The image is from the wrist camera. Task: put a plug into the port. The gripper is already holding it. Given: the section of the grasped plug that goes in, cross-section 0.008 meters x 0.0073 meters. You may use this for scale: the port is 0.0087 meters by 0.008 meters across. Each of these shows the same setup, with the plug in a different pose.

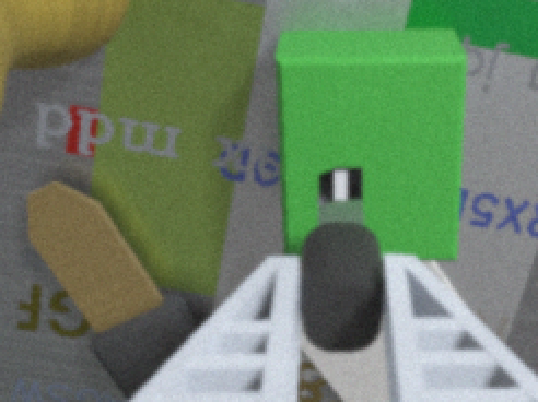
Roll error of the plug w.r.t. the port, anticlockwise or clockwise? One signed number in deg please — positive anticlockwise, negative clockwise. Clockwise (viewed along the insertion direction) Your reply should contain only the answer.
0.0
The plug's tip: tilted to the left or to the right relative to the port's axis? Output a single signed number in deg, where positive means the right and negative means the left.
0.0
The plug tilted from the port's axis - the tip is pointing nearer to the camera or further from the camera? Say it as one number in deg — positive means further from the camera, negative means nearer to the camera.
0.0
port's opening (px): [340, 190]
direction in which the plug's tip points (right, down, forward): [-0.02, -0.41, 0.91]

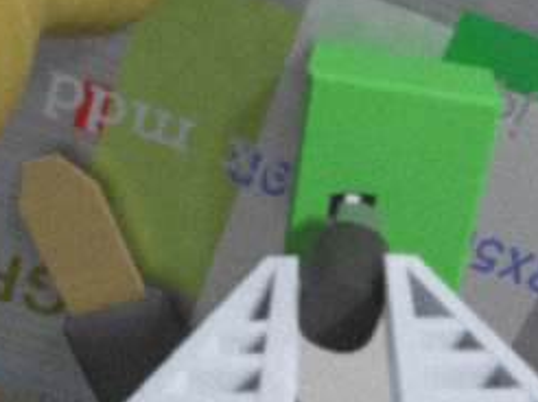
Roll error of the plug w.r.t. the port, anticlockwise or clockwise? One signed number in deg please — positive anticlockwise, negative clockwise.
-12.0
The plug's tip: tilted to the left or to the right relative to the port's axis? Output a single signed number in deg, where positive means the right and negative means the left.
3.3
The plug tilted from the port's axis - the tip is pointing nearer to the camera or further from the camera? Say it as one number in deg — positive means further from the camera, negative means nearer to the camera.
0.3
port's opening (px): [350, 214]
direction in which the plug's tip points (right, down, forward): [0.08, -0.39, 0.92]

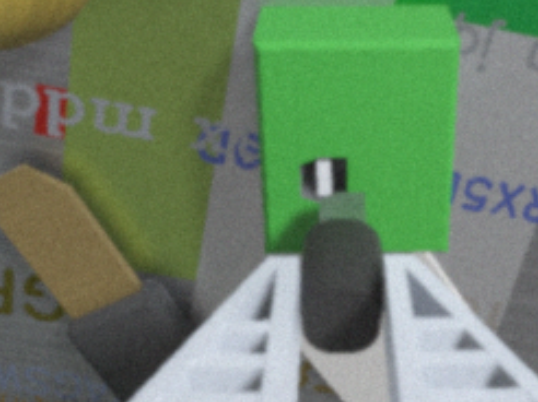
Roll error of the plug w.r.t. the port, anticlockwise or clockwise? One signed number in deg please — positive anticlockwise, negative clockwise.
0.2
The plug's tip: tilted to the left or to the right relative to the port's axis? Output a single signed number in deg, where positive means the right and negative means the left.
0.9
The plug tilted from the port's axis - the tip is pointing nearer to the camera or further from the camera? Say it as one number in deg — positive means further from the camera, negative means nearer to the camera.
0.8
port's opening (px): [324, 180]
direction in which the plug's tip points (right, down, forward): [0.00, -0.47, 0.88]

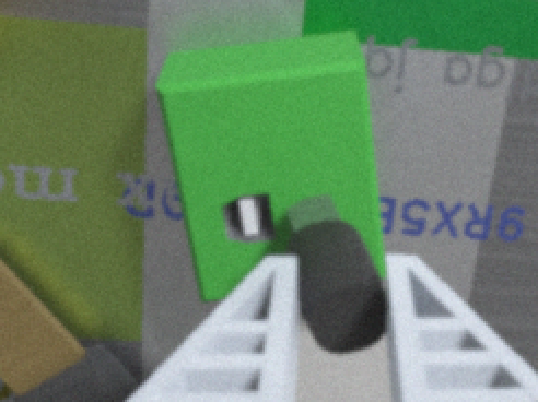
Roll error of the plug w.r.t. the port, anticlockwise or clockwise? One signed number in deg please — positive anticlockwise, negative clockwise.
1.4
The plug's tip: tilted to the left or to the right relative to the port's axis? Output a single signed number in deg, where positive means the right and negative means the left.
-8.0
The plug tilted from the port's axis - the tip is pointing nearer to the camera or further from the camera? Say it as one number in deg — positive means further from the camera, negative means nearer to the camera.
-1.2
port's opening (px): [248, 219]
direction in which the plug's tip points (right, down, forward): [-0.22, -0.43, 0.88]

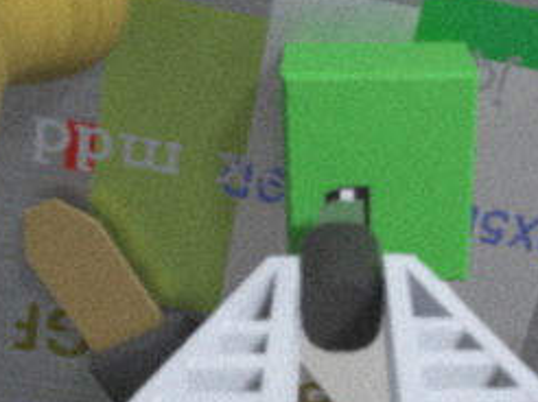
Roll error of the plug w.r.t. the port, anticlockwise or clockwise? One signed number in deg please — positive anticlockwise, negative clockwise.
0.0
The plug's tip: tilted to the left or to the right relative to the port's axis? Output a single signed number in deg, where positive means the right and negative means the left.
0.0
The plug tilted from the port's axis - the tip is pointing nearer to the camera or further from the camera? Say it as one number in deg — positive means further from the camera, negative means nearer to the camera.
0.0
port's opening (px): [347, 209]
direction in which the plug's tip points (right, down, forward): [-0.02, -0.41, 0.91]

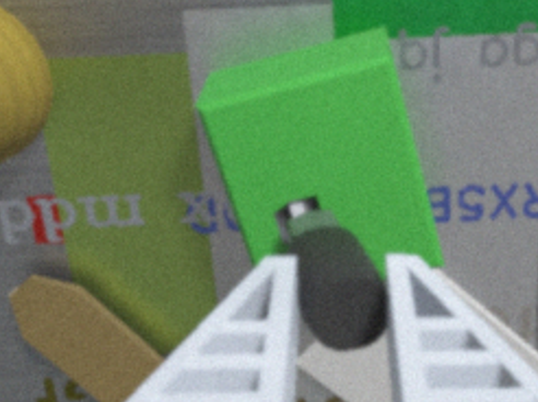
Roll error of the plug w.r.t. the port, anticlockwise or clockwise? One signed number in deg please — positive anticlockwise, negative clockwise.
-14.5
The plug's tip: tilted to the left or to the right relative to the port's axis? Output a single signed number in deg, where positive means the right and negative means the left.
-11.7
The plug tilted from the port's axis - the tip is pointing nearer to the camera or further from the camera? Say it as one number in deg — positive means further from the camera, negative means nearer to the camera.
5.8
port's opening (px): [301, 223]
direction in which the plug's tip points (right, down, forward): [-0.23, -0.32, 0.92]

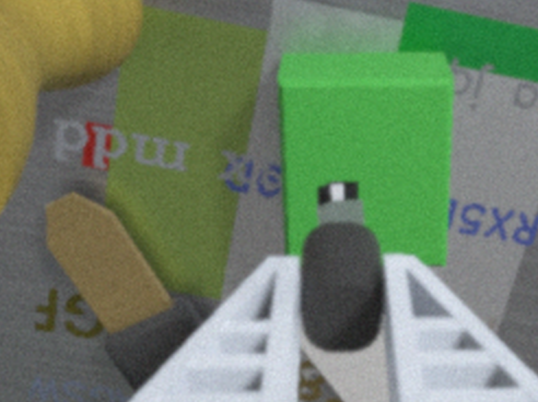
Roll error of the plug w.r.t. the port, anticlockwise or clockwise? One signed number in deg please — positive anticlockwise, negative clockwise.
0.0
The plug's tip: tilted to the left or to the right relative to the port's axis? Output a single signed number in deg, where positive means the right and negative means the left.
0.0
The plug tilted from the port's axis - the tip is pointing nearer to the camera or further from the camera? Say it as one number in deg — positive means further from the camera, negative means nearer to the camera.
0.0
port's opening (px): [337, 201]
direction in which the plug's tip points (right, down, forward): [-0.02, -0.41, 0.91]

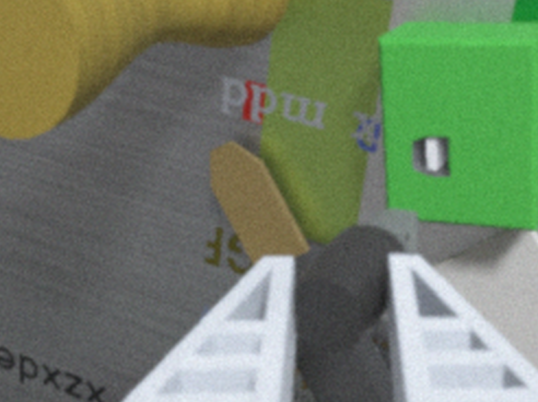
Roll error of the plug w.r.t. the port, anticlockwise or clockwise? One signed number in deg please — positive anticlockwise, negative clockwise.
-3.9
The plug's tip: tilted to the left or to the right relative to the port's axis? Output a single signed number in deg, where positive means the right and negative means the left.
0.0
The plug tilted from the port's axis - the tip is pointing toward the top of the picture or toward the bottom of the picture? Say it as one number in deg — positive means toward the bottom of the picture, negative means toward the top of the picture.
0.0
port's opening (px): [430, 156]
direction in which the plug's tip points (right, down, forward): [0.36, -0.34, 0.87]
